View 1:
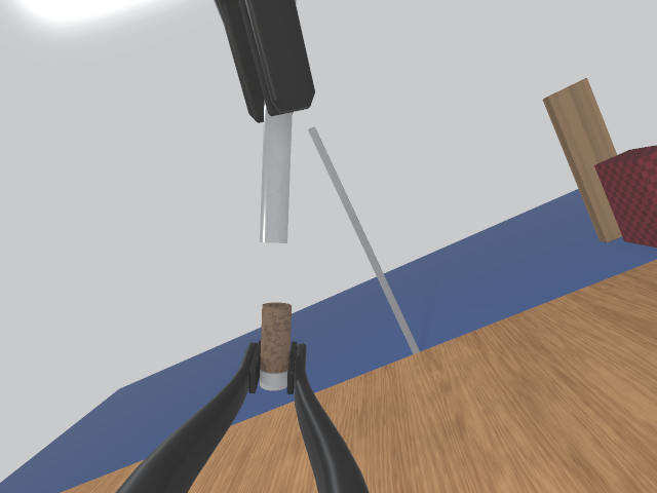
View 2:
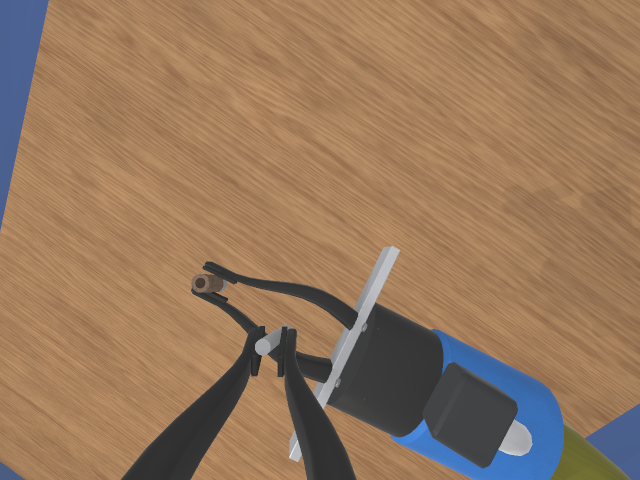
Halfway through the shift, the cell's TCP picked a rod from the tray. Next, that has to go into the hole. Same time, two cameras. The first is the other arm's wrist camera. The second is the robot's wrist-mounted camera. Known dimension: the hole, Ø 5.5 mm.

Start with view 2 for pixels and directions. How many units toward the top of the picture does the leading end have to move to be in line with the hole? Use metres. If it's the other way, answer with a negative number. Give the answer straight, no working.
0.029
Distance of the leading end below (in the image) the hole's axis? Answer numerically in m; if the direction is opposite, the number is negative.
0.029
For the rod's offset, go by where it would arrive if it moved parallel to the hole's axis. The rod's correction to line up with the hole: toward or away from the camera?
Away
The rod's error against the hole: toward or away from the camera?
Toward
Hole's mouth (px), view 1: [277, 305]
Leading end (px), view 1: [273, 242]
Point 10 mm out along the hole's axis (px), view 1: [278, 275]
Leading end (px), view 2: [286, 330]
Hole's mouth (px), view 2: [200, 283]
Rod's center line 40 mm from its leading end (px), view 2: [265, 345]
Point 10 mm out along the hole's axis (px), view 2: [191, 282]
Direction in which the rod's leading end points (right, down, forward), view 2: [0.08, 0.13, 0.99]
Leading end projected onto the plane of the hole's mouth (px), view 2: [294, 325]
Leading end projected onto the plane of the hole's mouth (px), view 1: [269, 361]
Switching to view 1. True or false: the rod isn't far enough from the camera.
True
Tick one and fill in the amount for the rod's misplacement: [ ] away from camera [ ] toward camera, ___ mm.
Toward camera, 55 mm
